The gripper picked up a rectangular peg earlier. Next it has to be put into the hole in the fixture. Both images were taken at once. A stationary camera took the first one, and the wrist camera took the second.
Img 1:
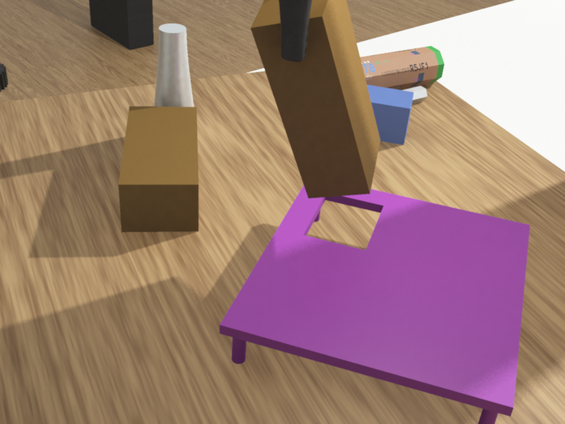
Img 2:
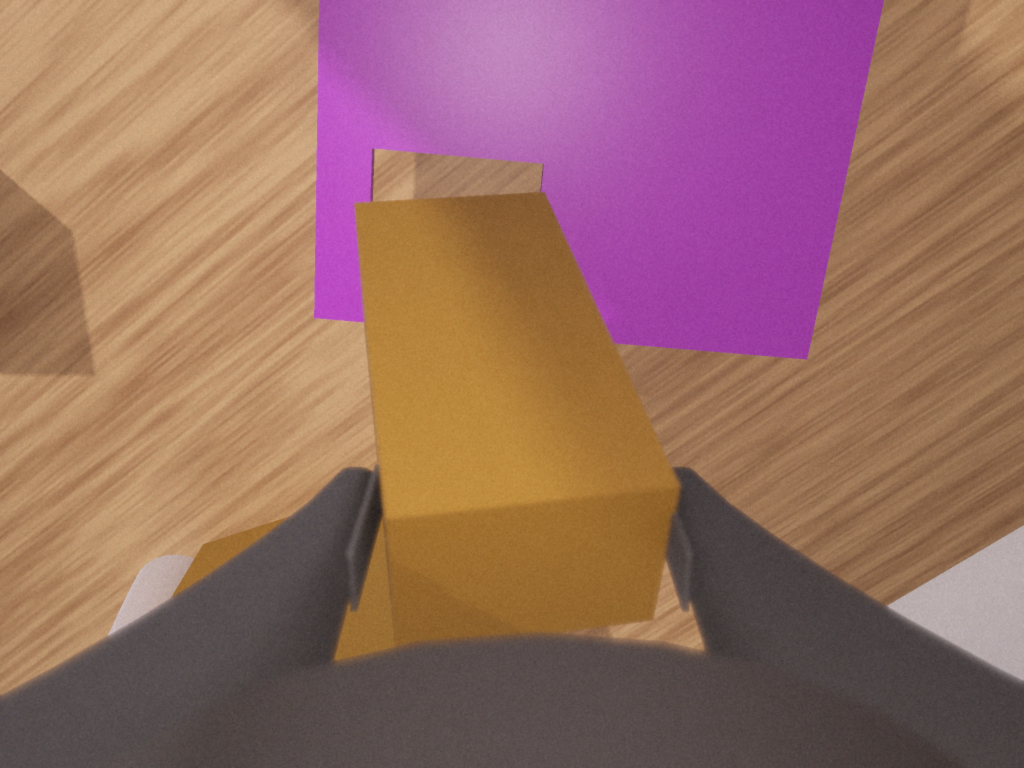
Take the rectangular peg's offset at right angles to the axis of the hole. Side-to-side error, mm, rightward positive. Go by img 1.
-2.6 mm
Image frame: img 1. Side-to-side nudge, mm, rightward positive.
2.6 mm
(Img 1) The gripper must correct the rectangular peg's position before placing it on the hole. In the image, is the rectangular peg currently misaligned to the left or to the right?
To the left
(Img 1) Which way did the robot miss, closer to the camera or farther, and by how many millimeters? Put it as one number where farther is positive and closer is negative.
-0.6 mm
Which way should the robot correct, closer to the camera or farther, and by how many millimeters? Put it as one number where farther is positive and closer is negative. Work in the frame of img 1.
+0.6 mm
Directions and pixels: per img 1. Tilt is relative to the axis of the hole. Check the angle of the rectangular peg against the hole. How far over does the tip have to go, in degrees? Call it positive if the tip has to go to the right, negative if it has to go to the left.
-19°
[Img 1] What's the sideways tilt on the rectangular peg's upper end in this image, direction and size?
Left, 19°
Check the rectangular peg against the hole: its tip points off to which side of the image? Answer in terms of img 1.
Right
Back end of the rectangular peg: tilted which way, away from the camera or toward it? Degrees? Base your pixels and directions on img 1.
Toward the camera, 9°
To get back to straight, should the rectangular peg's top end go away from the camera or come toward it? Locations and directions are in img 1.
Away
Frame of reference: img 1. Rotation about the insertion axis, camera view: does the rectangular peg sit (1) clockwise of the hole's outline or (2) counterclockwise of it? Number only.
2
